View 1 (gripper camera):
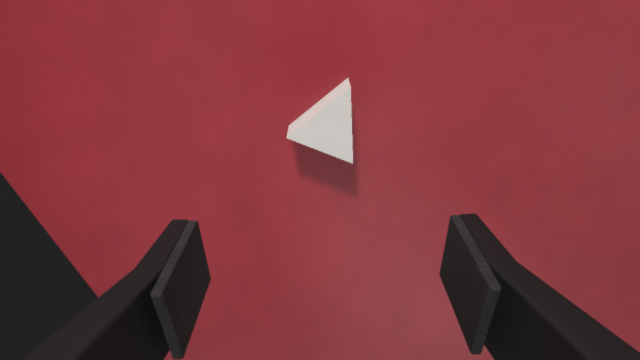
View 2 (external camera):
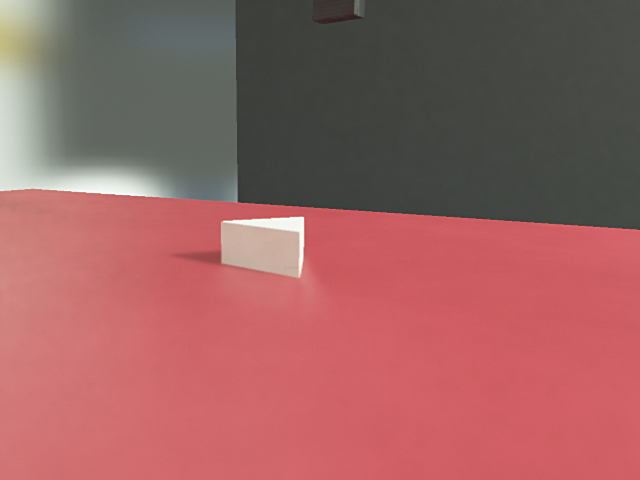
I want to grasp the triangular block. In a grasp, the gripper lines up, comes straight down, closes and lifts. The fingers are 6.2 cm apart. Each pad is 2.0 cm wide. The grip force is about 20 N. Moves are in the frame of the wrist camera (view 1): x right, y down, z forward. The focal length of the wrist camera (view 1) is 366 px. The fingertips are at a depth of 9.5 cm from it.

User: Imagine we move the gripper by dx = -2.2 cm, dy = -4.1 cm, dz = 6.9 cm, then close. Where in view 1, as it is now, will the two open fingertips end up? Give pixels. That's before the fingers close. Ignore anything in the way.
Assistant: [204, 130] and [342, 127]

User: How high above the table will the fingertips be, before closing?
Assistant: 0.9 cm

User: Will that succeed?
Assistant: No.

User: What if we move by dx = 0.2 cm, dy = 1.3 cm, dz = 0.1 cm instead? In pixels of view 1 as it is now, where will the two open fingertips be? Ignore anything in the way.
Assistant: [213, 298] and [449, 294]

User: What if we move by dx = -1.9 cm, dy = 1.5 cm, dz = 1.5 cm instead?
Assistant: [158, 291] and [363, 287]

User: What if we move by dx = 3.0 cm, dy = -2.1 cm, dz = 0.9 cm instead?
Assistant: [321, 171] and [540, 167]

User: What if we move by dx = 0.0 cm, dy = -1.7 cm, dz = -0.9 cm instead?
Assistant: [193, 184] and [456, 179]

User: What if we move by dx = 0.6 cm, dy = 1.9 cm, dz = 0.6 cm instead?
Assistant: [232, 314] and [456, 310]
